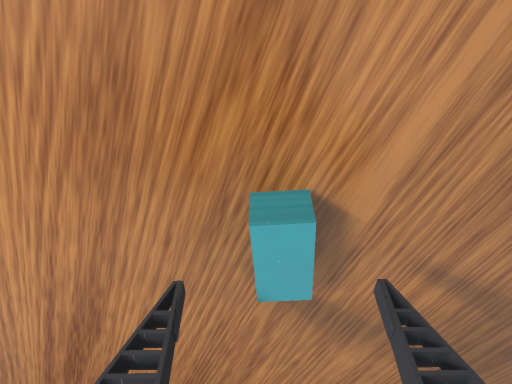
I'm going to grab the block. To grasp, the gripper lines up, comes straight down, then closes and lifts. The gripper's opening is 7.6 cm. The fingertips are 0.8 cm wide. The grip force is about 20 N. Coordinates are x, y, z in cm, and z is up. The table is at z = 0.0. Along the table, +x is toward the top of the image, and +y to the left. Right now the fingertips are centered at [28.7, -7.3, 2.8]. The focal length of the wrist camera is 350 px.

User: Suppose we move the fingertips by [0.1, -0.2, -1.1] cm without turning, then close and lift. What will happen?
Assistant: It's held firmly, and lifts cleanly.

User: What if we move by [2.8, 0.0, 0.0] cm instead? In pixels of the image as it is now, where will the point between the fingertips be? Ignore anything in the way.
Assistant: [283, 237]

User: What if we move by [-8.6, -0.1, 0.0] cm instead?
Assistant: [274, 379]

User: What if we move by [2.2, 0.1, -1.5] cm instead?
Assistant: [277, 219]
